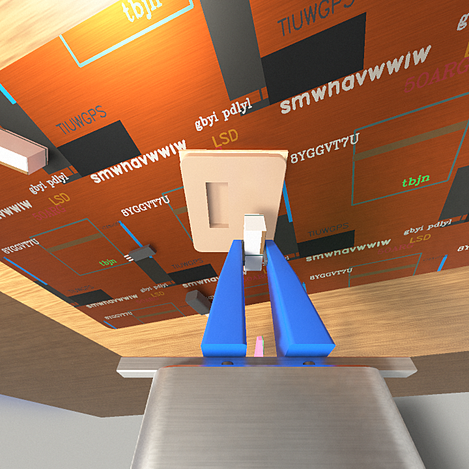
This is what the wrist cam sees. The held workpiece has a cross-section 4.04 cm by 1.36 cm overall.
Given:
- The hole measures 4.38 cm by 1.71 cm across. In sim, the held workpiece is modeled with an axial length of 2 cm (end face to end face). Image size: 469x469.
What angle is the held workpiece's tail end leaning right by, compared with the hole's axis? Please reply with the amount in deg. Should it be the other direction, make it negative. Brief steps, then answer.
Leading end at [252, 234]
20 mm back along its center line: [254, 252]
If it were straight, that would be at [254, 252]
The difference has a component of 0.0 px left
At about 1.39 px/mm, that's 0.0 / 1.39 = 0.0 mm
Its tail end leans asin(0.0 / 20) = 0° that way
So: 0

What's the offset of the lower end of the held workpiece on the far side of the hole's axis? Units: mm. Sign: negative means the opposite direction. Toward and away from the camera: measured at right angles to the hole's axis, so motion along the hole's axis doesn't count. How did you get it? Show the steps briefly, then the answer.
Leading end at [252, 234], hole at [218, 207]
Gap along the axis ≈ 19.1 mm
Pushed straight in, it lands at [250, 220]
Its miss has a component of 13.0 px to the far side
Scale that way ≈ 0.98 px/mm
Offset = 13.0 / 0.98 = 13.3 mm
So: 13.3

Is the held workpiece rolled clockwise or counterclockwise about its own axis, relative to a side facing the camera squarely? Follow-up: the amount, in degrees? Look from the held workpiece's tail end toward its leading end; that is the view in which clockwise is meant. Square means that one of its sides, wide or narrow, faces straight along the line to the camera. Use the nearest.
8° clockwise

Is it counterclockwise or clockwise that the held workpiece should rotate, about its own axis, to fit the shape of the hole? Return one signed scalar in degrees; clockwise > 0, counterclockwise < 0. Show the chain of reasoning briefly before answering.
Across its leading end, its midline runs from [244, 234] to [260, 234]
Matched to the hole, that would run from [244, 234] to [260, 234]
So it's rolled about 0°
So: 0

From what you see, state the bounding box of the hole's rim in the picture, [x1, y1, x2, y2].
[205, 182, 228, 228]

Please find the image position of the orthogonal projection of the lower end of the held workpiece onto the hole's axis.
[216, 221]

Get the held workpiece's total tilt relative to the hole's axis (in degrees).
0
